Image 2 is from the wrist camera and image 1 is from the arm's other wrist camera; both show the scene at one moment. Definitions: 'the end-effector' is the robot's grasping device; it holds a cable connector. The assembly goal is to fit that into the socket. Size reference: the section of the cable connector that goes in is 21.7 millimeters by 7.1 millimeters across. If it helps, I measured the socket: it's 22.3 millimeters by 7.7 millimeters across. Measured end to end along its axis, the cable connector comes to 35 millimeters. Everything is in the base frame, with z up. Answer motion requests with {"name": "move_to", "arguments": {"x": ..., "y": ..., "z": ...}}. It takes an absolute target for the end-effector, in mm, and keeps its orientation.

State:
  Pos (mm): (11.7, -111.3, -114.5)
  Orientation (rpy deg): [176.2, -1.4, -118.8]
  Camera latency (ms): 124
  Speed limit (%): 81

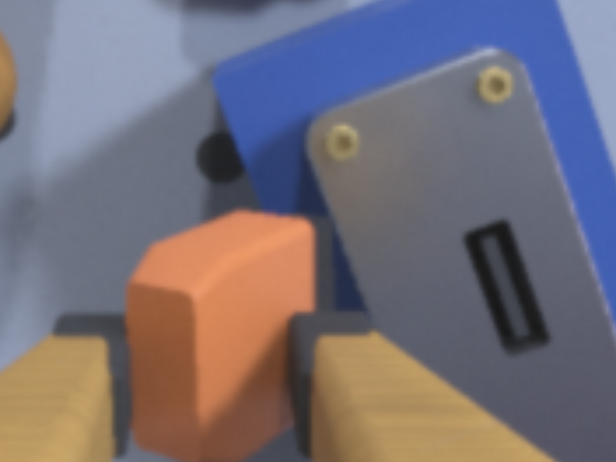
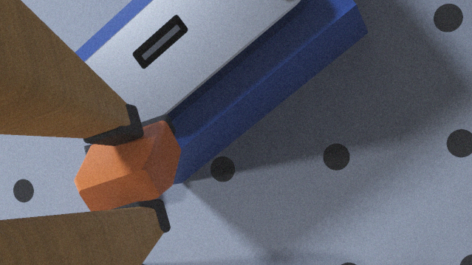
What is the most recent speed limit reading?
81%
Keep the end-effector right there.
{"name": "move_to", "arguments": {"x": 11.7, "y": -111.3, "z": -114.5}}
